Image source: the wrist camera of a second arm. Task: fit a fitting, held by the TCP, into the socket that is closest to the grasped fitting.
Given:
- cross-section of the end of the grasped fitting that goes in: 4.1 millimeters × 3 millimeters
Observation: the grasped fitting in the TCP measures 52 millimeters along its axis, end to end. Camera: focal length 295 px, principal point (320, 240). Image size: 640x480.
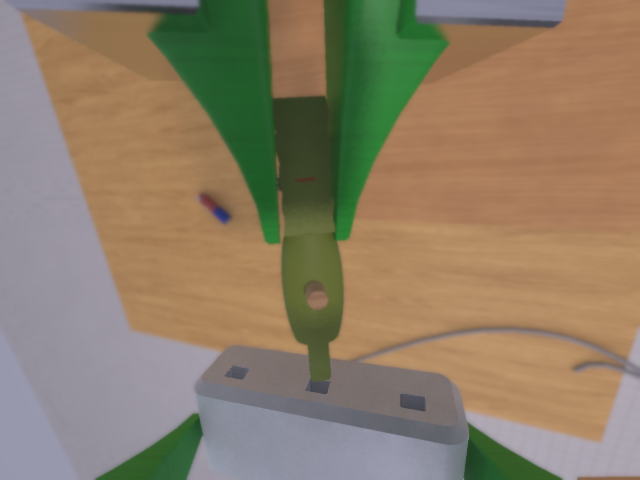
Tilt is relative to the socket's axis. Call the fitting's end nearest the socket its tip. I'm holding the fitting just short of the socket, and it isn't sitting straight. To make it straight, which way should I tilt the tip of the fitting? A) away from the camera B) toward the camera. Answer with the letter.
A
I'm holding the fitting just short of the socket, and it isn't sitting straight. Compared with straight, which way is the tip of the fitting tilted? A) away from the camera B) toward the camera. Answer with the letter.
B
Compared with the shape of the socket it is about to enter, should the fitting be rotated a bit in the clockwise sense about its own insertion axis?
Yes
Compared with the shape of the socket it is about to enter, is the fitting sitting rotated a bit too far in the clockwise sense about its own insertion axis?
No
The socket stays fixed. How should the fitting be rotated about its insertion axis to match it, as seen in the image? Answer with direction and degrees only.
clockwise 22.1 degrees
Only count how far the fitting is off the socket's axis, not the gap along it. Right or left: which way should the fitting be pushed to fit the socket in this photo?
It should be pushed to the left.
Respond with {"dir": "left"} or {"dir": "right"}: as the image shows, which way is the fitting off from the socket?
{"dir": "right"}
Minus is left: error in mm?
0.6 mm
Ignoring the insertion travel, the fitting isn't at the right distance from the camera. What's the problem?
It's too close to the camera.
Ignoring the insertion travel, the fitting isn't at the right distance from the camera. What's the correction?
Move it farther from the camera.
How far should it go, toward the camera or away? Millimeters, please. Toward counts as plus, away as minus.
-1.3 mm
